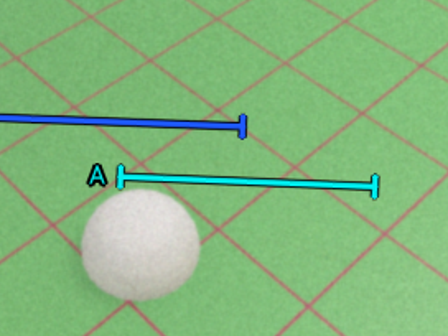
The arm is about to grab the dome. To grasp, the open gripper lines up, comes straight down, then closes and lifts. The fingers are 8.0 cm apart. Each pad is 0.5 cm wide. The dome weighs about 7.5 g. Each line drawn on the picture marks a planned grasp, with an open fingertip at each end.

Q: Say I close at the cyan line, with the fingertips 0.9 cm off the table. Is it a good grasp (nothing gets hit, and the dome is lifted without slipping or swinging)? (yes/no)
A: no
